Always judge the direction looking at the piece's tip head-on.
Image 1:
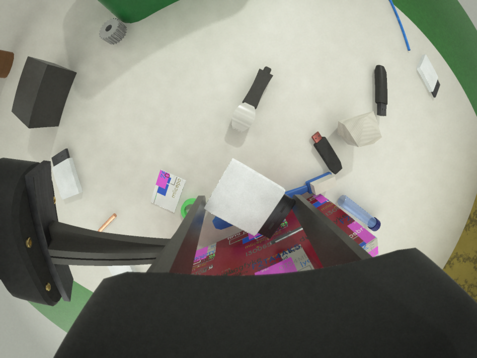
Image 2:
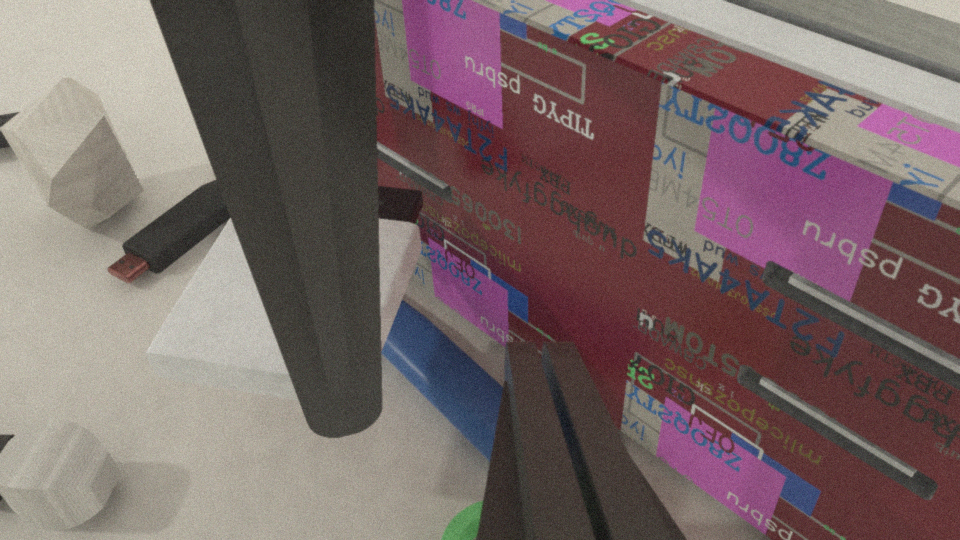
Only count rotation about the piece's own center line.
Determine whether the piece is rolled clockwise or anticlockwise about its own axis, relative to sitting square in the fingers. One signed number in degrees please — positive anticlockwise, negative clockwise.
3
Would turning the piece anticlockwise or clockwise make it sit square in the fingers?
clockwise
